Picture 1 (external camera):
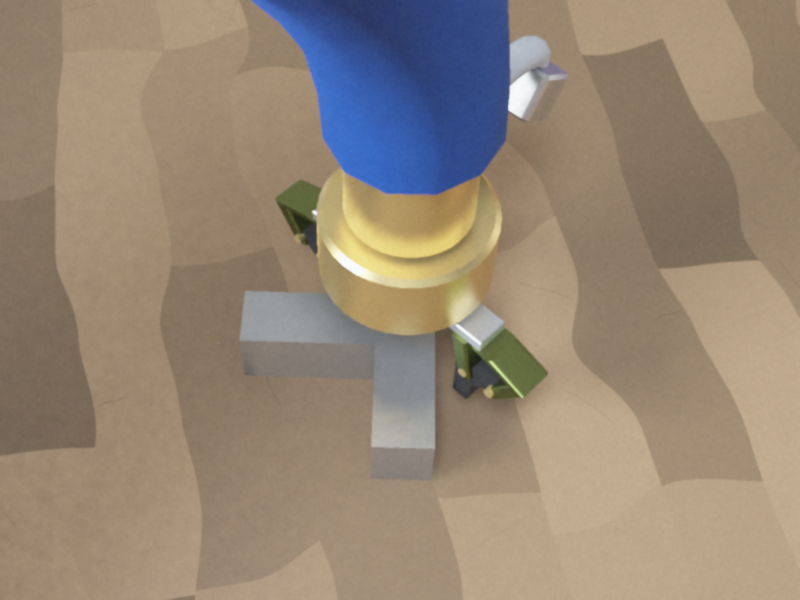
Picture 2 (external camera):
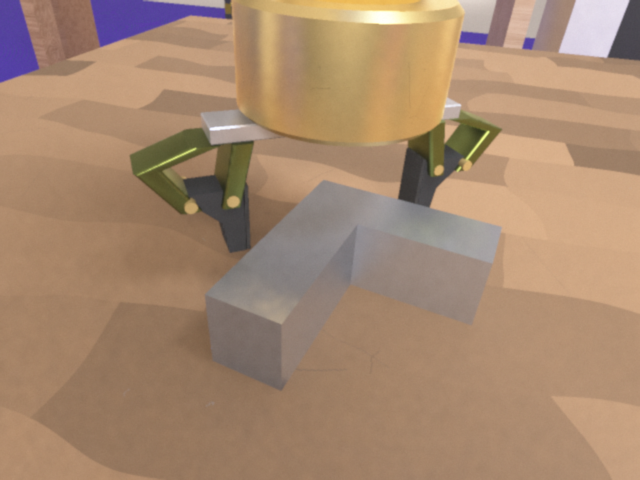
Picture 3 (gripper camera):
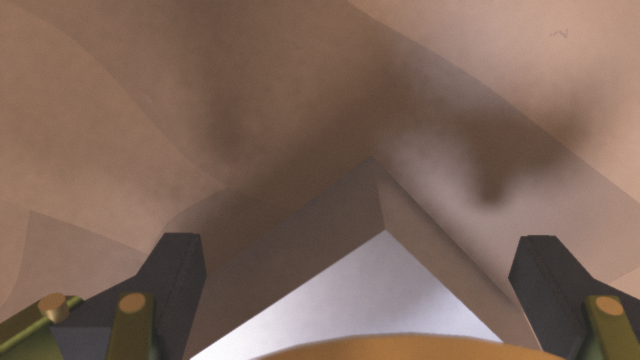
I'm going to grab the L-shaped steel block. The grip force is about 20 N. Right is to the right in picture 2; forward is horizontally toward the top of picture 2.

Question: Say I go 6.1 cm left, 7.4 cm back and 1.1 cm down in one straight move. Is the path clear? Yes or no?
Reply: No
